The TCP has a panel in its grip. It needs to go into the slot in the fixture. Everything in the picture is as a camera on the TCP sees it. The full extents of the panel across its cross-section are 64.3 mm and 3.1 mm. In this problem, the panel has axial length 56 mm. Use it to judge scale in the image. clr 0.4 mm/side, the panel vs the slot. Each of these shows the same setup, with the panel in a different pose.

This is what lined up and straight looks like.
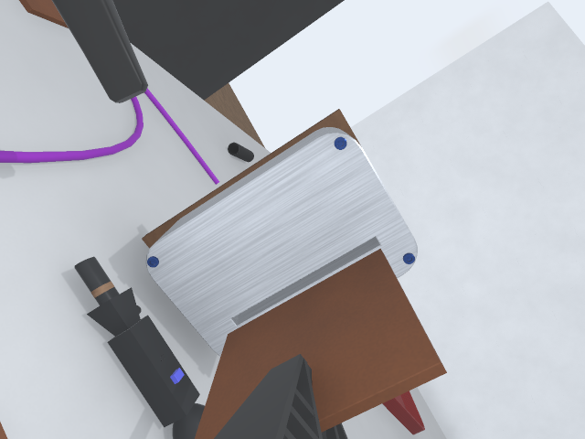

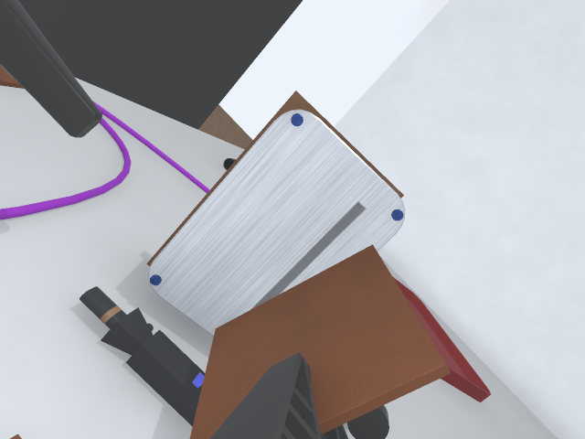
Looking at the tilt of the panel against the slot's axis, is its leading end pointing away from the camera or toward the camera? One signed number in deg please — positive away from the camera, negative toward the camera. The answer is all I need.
-3
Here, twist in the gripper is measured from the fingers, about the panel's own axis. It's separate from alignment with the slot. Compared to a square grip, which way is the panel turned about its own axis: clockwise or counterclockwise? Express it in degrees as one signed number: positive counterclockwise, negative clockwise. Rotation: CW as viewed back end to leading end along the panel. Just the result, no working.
-3
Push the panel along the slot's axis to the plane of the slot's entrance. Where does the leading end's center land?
(294, 275)
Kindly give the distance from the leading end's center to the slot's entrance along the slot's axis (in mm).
12.1 mm

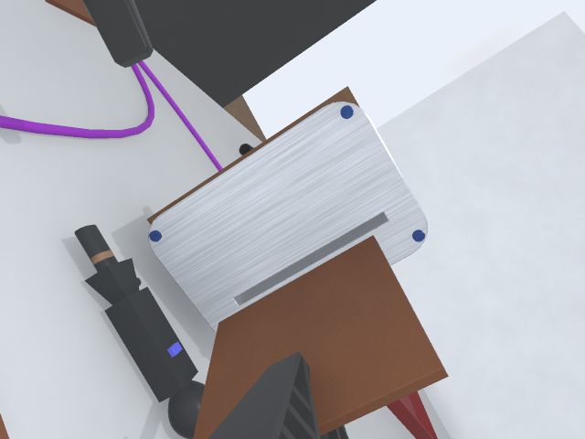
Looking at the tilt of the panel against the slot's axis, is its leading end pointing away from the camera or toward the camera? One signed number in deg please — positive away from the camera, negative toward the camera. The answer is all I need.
-8
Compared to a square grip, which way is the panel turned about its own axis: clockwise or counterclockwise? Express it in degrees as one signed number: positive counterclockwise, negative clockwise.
0
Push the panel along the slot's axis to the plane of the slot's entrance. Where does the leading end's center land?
(295, 274)
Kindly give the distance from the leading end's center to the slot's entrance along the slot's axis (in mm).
7.7 mm

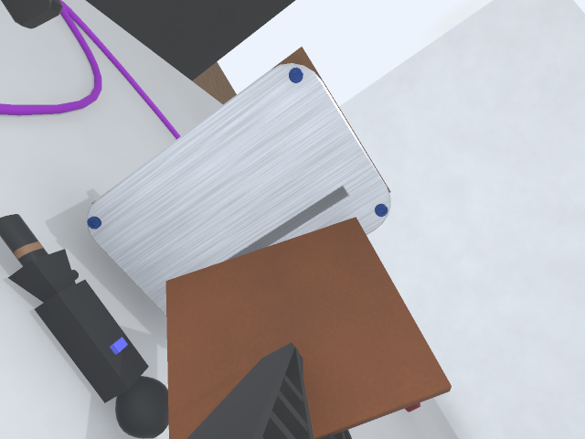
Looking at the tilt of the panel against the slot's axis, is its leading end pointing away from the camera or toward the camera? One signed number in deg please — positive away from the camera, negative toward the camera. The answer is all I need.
-20
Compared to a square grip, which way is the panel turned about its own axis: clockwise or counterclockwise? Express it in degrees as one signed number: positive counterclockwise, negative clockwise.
-18
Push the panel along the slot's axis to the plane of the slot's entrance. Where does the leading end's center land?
(265, 243)
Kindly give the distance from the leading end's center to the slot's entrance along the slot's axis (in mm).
6.0 mm

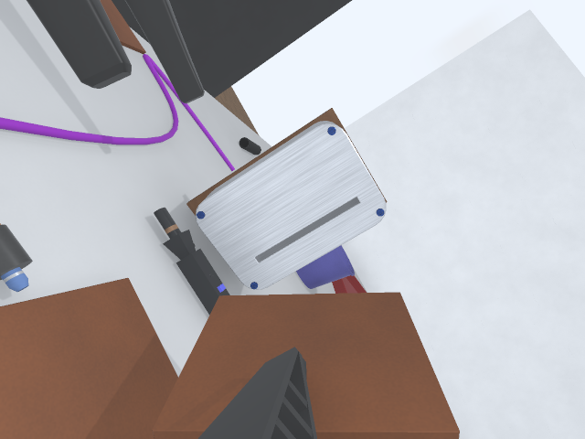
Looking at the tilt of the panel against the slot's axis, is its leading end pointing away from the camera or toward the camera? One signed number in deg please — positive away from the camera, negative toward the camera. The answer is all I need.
0
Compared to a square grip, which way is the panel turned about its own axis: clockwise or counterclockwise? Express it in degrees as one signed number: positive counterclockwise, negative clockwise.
-30
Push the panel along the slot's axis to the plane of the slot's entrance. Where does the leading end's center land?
(306, 230)
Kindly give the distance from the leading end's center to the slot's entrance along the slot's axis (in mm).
69.1 mm

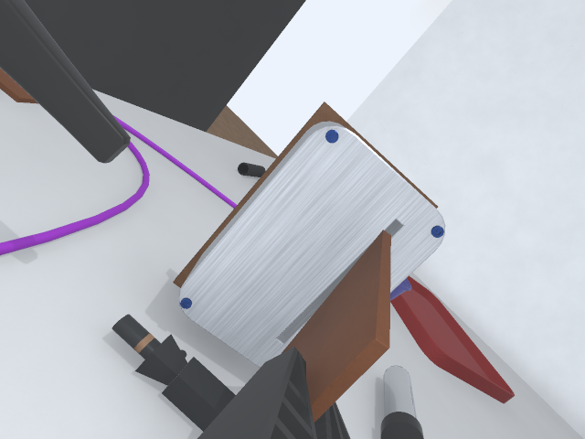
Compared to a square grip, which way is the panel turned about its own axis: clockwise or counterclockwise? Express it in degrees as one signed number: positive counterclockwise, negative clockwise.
+26
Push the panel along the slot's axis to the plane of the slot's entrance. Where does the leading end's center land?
(329, 290)
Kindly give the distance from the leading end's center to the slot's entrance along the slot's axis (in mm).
6.4 mm

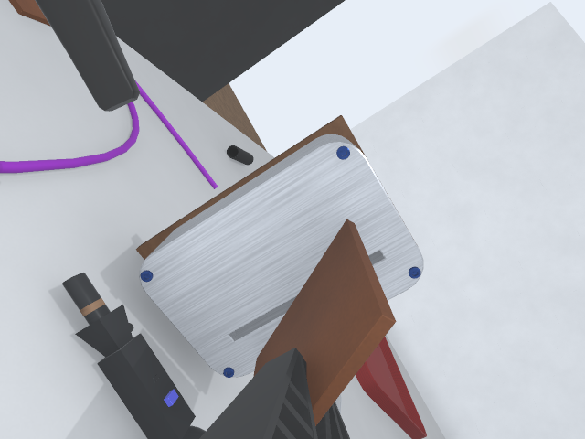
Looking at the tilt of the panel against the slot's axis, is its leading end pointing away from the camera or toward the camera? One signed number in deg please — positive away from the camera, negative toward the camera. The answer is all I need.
0
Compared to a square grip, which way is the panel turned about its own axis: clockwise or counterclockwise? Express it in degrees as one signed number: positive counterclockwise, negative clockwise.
+28
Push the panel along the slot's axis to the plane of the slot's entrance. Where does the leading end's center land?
(302, 292)
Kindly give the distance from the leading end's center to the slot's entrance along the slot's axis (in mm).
2.0 mm

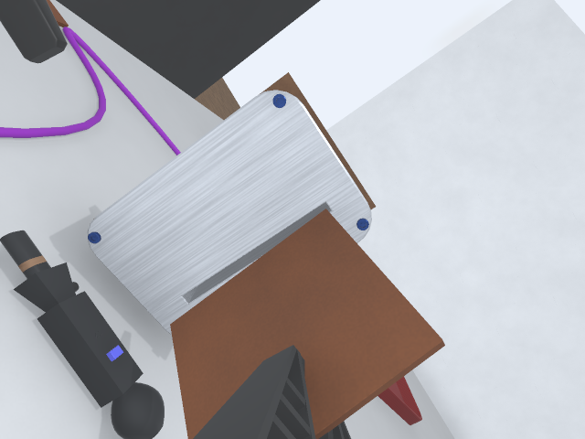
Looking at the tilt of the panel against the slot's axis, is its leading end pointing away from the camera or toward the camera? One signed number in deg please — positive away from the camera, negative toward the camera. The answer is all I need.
-8
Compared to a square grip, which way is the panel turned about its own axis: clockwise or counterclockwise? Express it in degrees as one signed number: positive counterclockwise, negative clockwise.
+3
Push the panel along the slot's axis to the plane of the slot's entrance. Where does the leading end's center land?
(254, 255)
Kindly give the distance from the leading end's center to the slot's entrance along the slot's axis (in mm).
10.4 mm
